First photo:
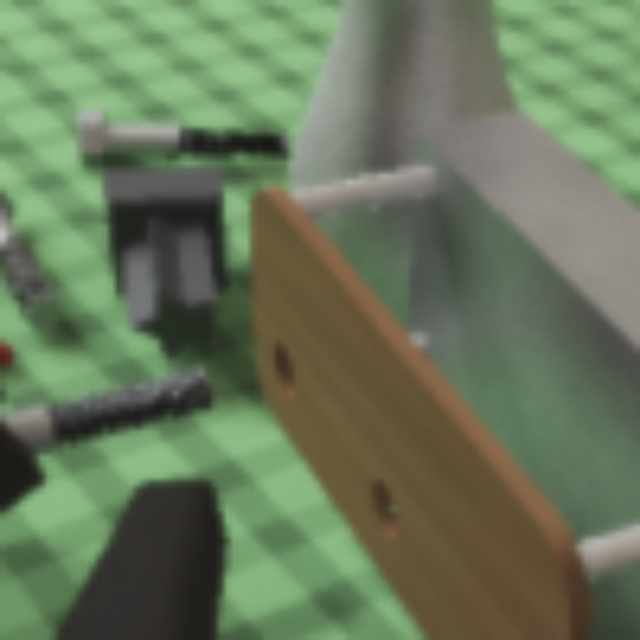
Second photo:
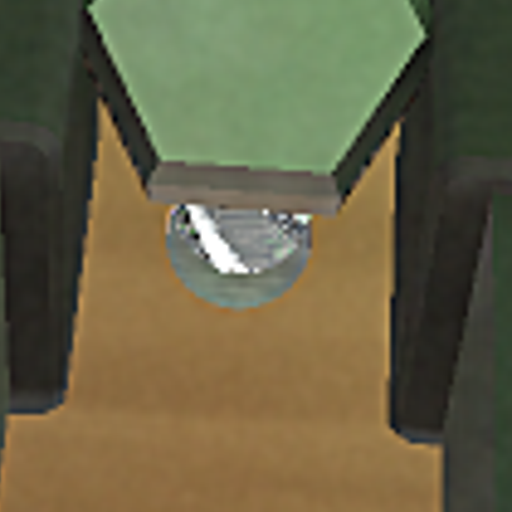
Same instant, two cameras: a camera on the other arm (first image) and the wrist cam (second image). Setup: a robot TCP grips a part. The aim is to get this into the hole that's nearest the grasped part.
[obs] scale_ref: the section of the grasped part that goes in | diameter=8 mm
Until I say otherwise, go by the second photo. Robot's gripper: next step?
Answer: It's lined up and straight, so push it straight in.
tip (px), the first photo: [205, 389]
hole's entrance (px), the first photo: [284, 370]
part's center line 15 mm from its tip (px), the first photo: [116, 411]
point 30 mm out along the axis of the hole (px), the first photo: [109, 413]
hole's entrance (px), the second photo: [238, 235]
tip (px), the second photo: [242, 204]
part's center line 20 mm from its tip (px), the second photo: [246, 148]
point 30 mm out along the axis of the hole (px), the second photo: [244, 161]
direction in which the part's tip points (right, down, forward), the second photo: [-0.03, 0.24, 0.97]
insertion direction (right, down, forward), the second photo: [-0.03, 0.24, 0.97]
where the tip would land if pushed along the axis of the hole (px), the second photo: [239, 234]
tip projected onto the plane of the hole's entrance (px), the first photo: [284, 369]
